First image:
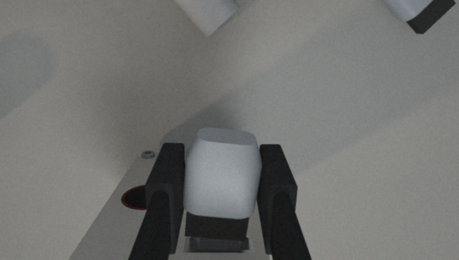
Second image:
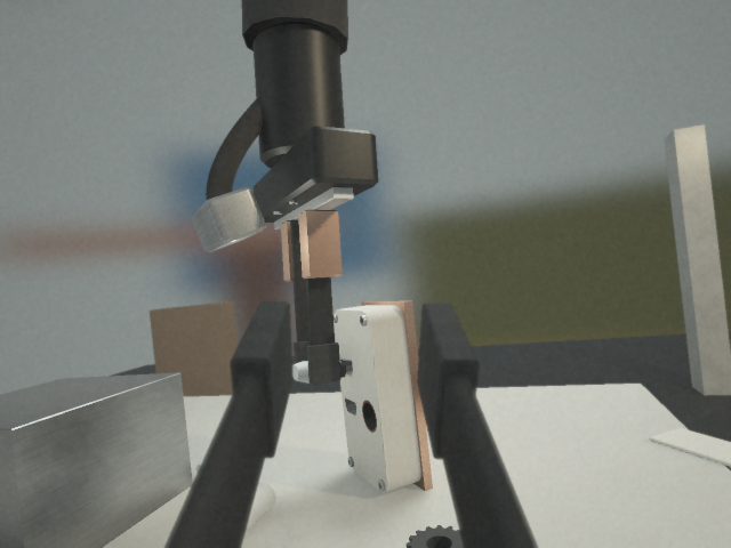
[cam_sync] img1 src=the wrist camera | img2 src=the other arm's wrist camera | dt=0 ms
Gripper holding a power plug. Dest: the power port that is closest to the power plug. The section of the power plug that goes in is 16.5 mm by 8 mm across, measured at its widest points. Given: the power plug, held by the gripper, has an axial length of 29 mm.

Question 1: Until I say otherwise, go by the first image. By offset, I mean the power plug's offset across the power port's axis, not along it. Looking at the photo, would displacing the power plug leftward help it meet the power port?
No
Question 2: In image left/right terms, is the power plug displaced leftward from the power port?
Yes
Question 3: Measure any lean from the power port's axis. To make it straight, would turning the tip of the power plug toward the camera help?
Yes
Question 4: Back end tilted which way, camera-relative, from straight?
Toward the camera.
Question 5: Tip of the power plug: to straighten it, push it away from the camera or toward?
Toward
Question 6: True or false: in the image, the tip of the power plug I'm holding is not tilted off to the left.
False
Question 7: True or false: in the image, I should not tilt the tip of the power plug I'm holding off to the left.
True
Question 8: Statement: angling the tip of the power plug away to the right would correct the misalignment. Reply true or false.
true
